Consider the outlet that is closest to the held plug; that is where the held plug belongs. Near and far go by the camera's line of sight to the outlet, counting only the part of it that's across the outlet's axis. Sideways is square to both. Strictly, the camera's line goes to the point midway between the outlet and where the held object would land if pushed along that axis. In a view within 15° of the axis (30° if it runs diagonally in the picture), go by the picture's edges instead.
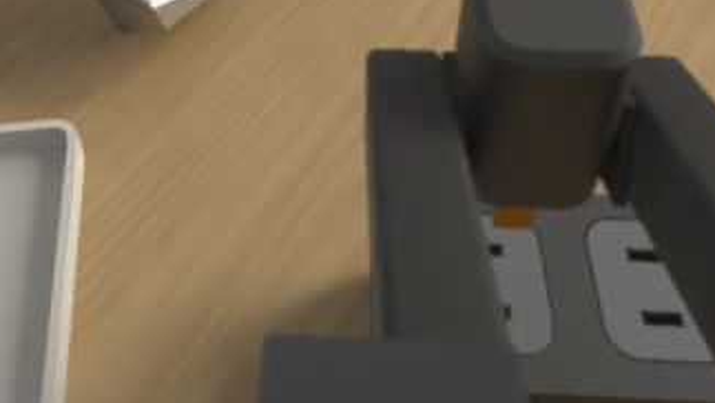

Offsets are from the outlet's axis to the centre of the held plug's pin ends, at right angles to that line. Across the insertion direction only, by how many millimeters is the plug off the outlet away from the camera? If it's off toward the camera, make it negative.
+0.8 mm
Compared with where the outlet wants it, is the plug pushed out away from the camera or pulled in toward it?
Pushed out
